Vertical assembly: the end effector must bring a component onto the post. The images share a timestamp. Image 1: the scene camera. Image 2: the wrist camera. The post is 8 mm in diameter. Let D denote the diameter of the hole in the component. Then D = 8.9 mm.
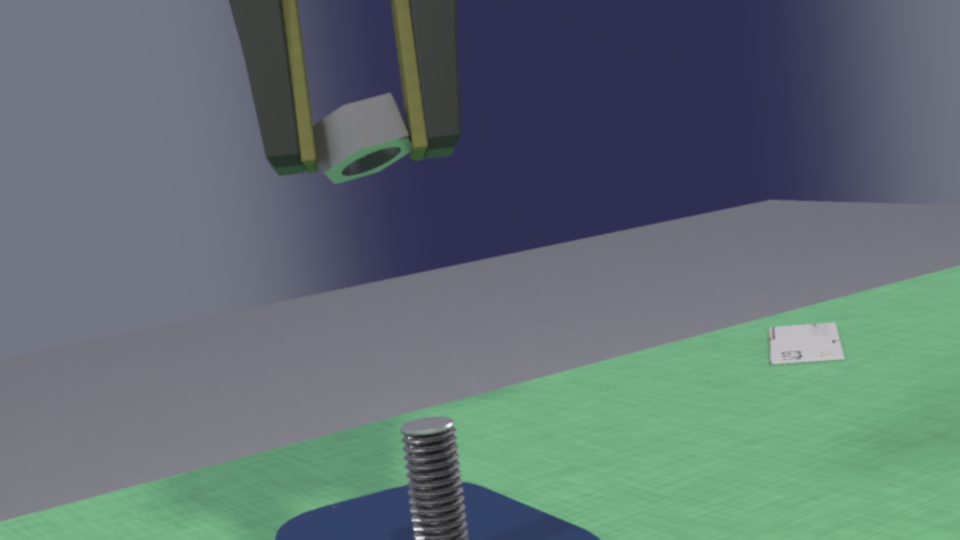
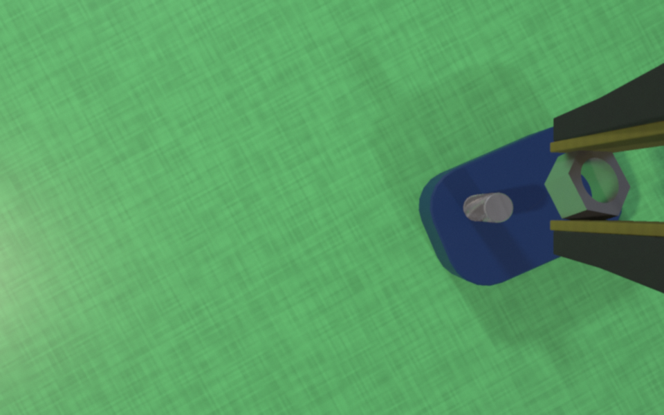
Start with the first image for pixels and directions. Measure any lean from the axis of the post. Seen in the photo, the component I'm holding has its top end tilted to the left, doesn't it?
Yes

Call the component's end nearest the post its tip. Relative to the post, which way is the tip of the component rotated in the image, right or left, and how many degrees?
Right, 16 degrees

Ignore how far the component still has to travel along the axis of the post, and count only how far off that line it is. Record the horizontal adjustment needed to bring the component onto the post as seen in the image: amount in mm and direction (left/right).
3.3 mm right

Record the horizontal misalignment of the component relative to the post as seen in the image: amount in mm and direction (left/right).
3.3 mm left

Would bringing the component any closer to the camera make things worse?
No

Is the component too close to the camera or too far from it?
Too far

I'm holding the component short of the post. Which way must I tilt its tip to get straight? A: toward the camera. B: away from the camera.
B

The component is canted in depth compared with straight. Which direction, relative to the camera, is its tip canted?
Toward the camera
